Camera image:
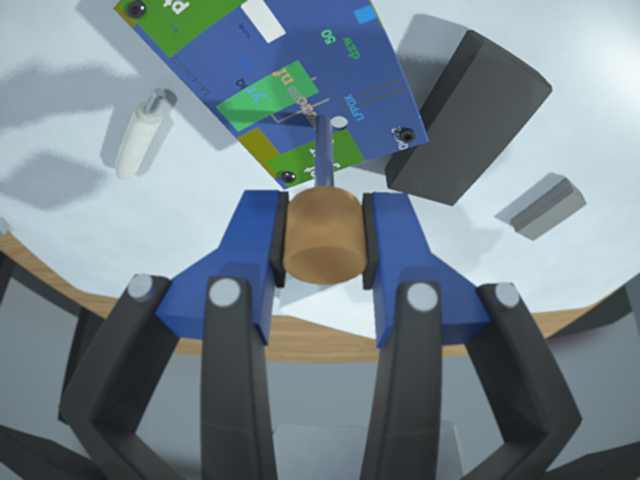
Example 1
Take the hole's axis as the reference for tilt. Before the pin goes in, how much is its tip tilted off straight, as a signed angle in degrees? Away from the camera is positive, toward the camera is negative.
+2°
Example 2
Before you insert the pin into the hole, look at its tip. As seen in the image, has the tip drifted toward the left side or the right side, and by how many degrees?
The left side, 2 degrees
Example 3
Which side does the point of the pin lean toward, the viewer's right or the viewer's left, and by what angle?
The viewer's left, 2°
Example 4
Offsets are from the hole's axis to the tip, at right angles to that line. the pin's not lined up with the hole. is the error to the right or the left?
to the left
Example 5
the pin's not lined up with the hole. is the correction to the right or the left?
to the right
